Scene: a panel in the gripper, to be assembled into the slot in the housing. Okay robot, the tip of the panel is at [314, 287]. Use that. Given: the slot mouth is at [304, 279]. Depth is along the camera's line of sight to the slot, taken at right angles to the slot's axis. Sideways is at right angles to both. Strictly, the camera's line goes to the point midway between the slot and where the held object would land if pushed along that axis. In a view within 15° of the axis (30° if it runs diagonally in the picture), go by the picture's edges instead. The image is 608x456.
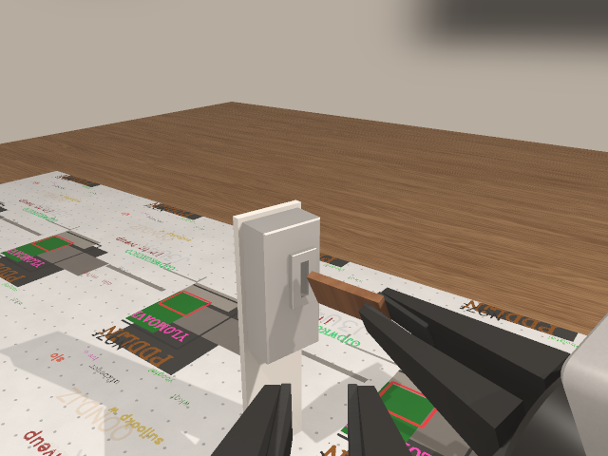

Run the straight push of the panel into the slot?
Not yet. Tilt the panel's tail end 8° toward the bottom of the picture and 5° to the near side, pivoting on its leading end. Roll it 25° clockwise, as seen from its tail end. Move the panel 1 mm toward the top of the picture and 1 mm to the near side. Then guide it straight in.
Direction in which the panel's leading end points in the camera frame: [-0.74, -0.21, 0.64]
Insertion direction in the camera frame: [-0.62, -0.29, 0.73]
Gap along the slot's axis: 8 mm
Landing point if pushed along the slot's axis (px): [304, 281]
